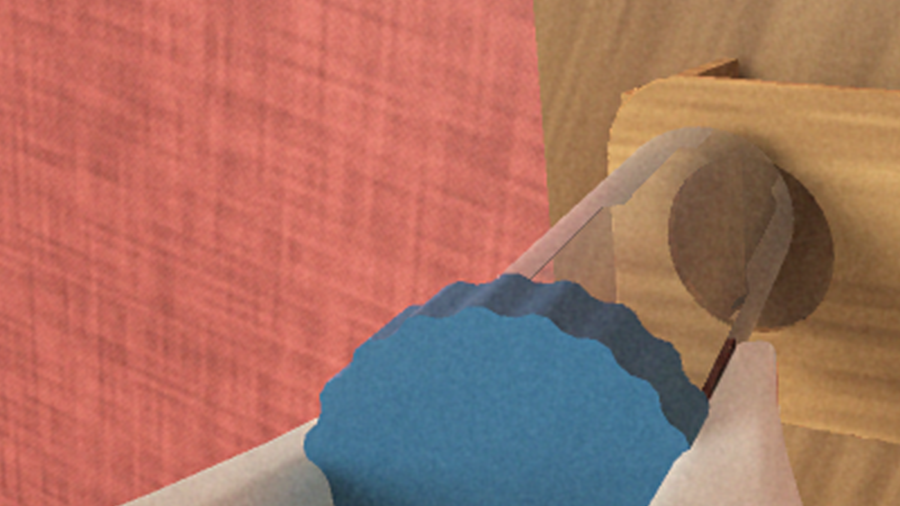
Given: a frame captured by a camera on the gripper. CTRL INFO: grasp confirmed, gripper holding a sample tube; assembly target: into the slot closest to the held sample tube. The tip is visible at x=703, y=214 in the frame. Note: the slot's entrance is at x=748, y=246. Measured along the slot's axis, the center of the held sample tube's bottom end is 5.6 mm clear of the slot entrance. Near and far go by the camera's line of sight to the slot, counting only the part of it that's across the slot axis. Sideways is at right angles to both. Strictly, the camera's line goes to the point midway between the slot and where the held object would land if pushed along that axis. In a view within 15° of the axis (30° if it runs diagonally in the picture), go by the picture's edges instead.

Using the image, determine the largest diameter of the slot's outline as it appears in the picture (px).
184 px

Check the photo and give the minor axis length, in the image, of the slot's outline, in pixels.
156 px

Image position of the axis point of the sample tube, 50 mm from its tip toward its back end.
x=602, y=356

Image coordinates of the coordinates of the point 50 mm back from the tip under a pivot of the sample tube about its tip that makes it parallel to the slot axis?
x=475, y=349

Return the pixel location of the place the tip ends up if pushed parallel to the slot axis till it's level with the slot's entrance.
x=722, y=203

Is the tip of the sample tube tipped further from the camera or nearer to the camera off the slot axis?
Further

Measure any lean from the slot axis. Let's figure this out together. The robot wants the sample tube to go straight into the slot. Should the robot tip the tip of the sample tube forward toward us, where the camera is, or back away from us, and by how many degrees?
Forward toward us, 13.8 degrees.

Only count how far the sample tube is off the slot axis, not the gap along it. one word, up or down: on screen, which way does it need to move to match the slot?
down

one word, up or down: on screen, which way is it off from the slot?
up

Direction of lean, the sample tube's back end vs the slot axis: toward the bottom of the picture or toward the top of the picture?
Down
